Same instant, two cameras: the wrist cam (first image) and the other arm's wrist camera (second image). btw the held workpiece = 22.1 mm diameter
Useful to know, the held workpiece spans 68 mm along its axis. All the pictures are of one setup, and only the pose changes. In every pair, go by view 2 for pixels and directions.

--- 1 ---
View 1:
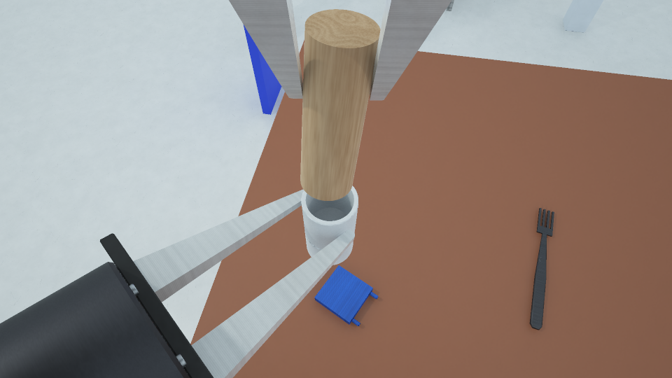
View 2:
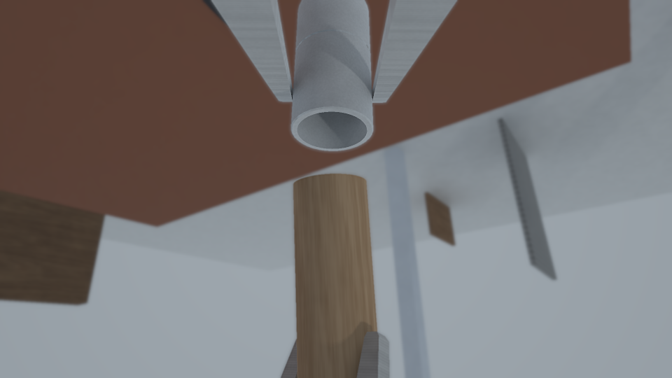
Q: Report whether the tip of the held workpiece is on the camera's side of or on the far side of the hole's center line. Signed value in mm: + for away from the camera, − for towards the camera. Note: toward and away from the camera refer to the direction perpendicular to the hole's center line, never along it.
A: -2
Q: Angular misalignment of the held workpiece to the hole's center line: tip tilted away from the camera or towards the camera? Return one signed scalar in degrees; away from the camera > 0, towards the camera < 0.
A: -9
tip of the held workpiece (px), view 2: (329, 184)
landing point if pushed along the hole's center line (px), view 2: (330, 127)
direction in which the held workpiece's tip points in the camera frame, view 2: [-0.05, -0.97, 0.25]

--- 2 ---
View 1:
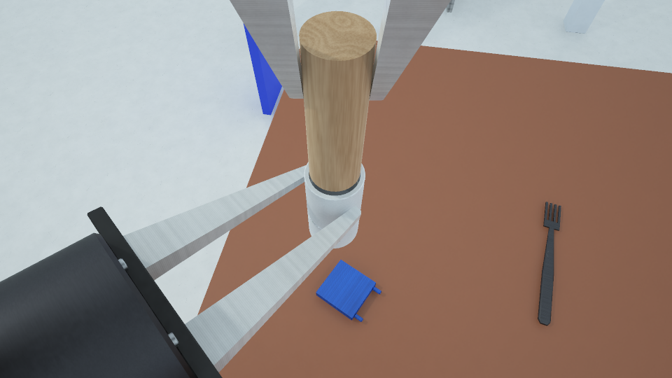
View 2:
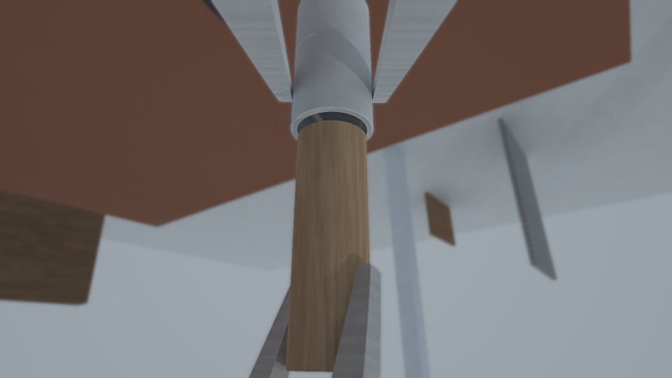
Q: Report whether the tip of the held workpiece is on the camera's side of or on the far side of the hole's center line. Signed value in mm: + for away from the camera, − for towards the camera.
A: 0
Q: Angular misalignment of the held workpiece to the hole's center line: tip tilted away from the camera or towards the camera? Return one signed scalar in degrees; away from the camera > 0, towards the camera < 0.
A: 0
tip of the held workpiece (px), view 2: (332, 139)
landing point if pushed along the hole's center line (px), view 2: (332, 131)
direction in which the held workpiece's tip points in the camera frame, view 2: [0.01, -0.92, 0.40]
